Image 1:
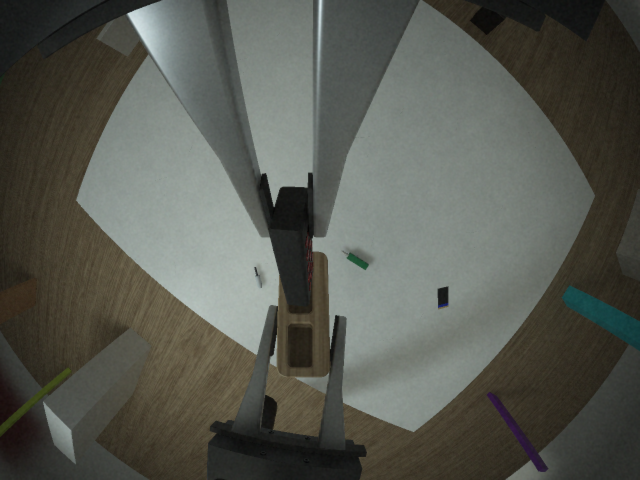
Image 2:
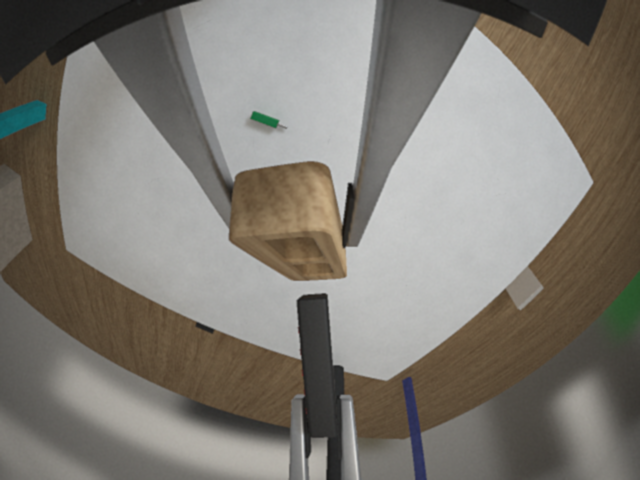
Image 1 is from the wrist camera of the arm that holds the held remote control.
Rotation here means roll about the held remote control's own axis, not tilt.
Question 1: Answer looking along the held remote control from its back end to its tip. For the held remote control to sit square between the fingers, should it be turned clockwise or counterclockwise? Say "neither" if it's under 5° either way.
Counterclockwise
